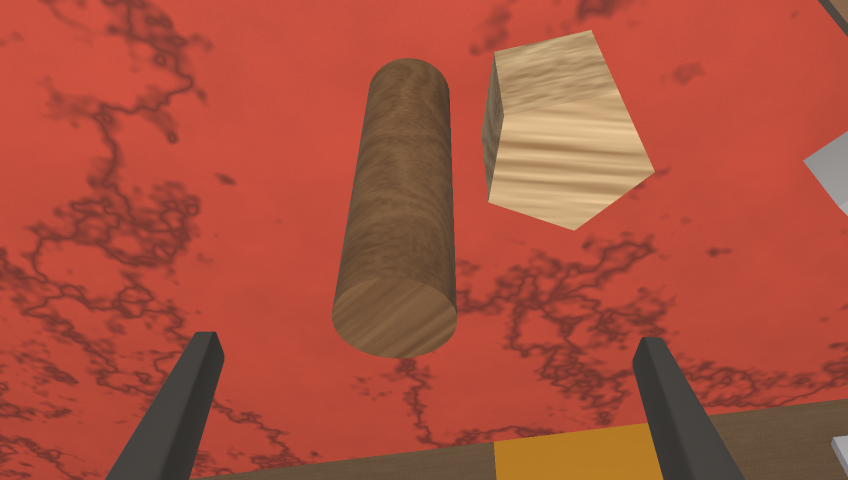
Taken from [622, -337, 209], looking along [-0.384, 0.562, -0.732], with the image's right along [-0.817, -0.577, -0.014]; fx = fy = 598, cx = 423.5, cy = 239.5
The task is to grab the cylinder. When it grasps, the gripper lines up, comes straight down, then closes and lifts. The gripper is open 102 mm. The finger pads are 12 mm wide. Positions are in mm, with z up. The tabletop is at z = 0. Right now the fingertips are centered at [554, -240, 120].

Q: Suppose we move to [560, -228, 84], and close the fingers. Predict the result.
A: It's held firmly, and lifts cleanly.
